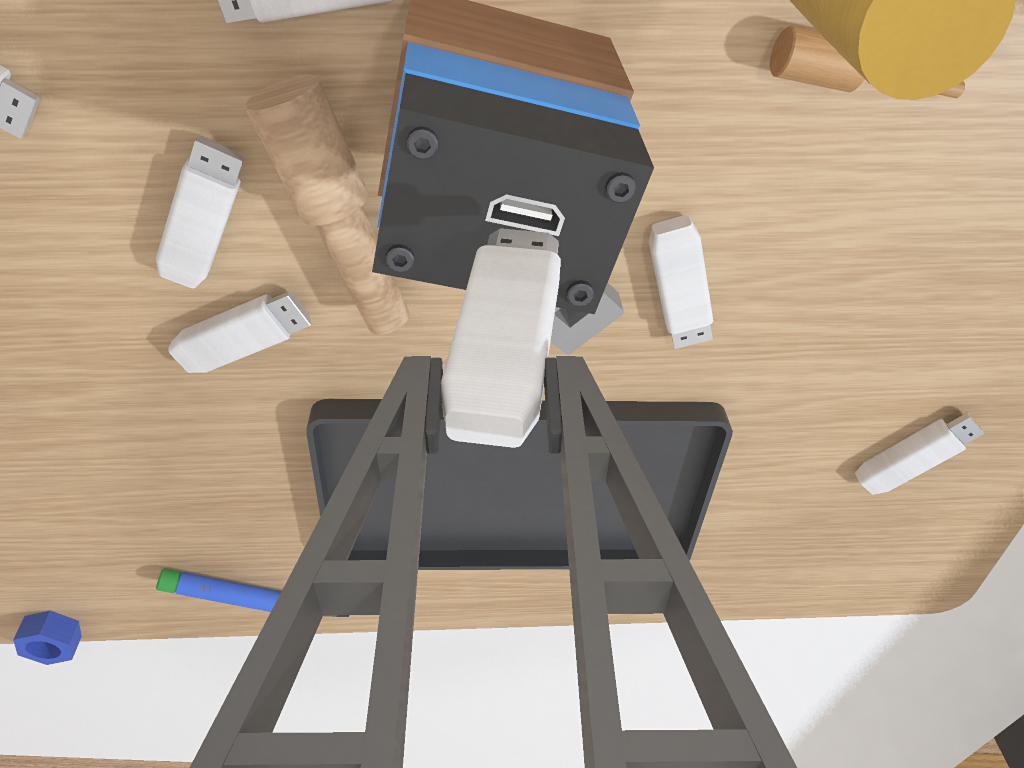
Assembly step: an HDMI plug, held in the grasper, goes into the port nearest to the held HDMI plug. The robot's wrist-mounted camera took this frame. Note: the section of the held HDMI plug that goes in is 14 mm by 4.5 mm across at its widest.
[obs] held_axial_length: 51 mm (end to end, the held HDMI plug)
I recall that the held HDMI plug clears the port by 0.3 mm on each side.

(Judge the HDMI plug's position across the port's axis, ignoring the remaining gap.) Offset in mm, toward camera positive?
1 mm

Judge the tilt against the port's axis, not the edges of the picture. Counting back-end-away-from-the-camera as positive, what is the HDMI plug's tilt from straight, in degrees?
4 degrees

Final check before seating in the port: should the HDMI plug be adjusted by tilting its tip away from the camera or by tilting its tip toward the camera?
It should be adjusted by tilting its tip 4° away from the camera.

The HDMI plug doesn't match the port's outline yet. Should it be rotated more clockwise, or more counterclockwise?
It should be rotated more clockwise.

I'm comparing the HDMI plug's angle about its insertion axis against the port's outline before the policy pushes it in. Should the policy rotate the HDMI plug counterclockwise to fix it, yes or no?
No.

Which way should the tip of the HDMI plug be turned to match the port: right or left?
Left

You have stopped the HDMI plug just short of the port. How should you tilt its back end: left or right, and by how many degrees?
Right, 11°

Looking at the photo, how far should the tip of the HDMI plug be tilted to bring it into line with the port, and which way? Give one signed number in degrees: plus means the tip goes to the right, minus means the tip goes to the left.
-11°

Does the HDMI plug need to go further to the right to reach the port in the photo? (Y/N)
Y

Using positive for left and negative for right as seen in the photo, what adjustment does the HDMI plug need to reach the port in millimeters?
-1 mm

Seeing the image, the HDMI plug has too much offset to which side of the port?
The left
